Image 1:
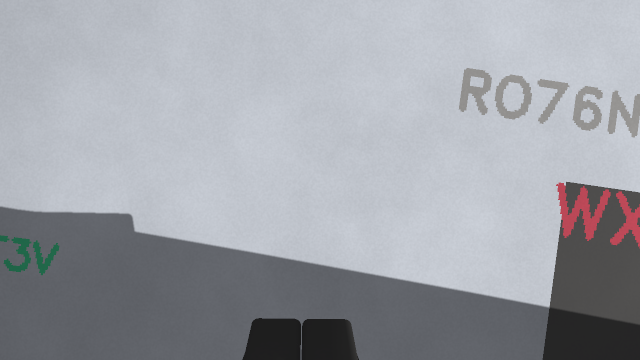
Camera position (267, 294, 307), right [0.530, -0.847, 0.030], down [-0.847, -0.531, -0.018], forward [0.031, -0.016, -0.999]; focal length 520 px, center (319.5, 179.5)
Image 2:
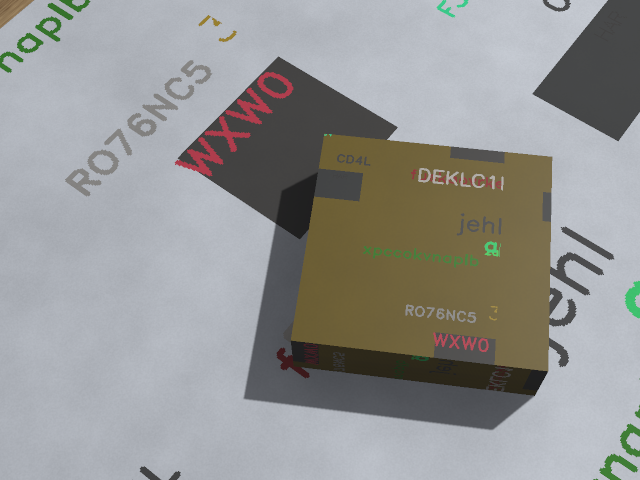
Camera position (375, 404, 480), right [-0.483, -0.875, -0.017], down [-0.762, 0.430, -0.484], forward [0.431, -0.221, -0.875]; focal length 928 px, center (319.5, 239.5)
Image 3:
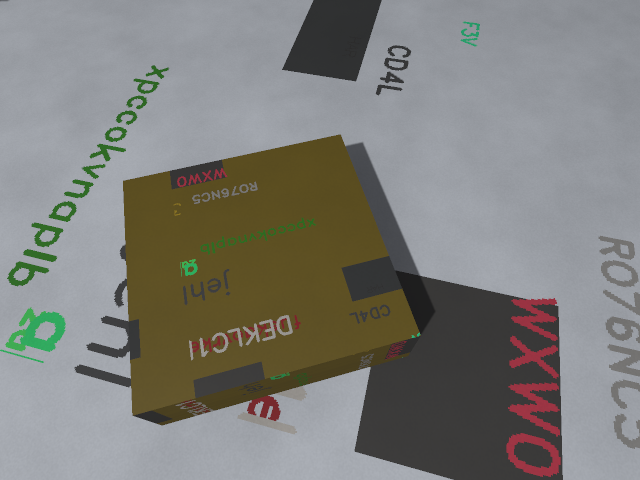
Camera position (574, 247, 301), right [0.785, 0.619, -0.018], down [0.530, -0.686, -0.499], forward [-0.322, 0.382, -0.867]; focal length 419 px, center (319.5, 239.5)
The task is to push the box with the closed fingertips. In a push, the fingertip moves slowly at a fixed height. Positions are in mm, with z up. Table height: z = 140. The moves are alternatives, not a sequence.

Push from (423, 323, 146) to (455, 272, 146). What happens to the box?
It slides, and turns counterclockwise by about 20° (seen from above).

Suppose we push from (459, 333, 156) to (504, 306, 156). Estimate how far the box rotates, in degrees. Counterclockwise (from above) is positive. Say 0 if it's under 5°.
-19

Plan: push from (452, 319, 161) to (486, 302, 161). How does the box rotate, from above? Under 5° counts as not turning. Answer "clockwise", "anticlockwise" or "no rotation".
no rotation

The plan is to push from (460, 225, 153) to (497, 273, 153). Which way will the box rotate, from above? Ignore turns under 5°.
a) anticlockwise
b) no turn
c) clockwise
b

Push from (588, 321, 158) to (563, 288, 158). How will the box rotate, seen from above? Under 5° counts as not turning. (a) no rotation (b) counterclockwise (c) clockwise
c

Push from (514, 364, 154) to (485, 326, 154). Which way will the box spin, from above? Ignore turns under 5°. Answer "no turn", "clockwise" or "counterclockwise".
counterclockwise

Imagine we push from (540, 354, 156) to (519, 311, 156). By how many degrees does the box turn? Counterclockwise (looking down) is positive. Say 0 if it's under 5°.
0

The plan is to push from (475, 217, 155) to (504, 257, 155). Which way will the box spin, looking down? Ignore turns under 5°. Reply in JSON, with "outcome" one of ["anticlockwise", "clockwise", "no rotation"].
{"outcome": "anticlockwise"}

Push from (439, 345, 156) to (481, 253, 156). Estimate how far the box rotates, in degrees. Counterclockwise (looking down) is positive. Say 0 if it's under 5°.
42

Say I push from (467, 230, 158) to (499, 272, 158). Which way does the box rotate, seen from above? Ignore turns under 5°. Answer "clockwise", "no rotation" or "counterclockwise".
no rotation

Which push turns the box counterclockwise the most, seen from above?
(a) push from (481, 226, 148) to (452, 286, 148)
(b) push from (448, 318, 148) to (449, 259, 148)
(b)
